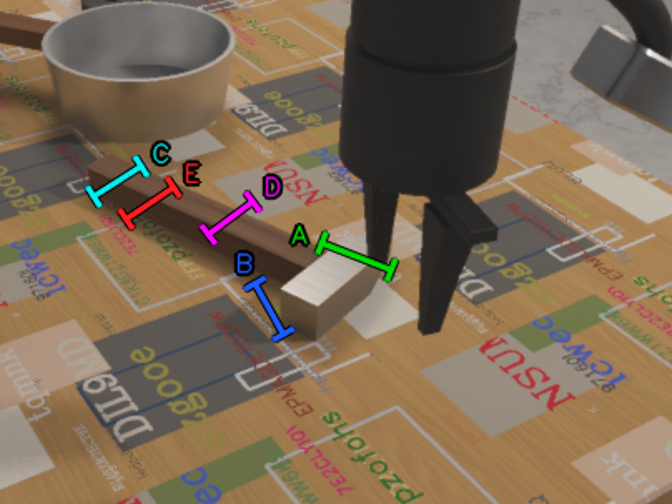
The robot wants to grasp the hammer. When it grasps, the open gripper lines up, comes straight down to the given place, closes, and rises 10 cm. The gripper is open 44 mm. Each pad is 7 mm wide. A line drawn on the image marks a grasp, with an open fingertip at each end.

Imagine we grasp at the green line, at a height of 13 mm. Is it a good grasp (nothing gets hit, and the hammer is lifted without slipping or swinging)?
Yes.
